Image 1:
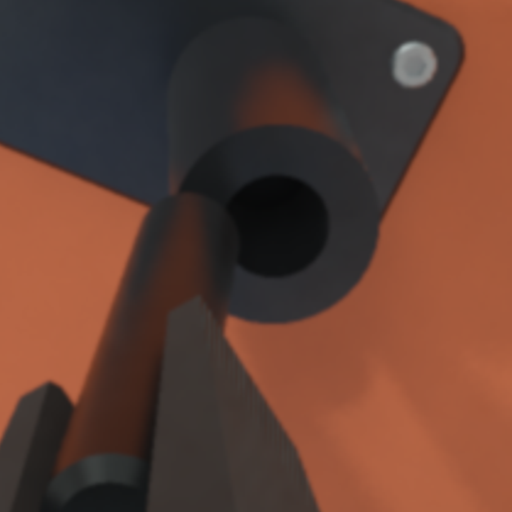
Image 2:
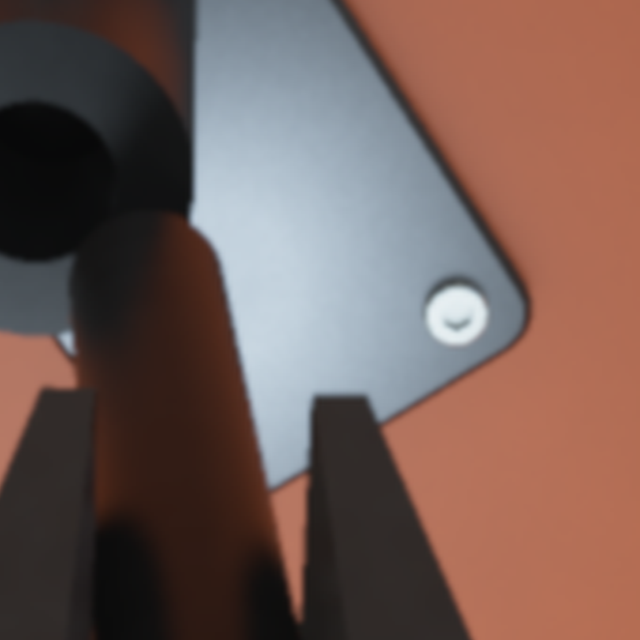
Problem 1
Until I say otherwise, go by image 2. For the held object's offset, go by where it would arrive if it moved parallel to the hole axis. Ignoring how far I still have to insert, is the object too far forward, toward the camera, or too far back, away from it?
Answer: It's too far back.

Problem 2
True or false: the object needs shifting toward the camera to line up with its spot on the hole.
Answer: True

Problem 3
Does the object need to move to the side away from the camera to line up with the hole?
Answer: No

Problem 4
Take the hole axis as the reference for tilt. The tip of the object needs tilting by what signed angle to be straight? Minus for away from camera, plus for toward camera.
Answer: -3°

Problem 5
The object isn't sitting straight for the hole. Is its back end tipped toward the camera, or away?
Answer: Away

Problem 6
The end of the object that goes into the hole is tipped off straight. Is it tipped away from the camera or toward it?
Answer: toward

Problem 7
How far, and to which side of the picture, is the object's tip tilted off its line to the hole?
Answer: 5° to the left

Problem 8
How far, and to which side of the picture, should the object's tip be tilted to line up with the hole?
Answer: 5° to the right

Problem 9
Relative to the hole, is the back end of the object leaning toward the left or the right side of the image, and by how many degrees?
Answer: Toward the right side, 5 degrees

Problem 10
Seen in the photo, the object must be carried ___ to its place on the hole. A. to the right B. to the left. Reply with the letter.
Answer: B

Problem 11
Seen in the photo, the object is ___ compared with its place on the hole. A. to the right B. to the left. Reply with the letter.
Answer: A
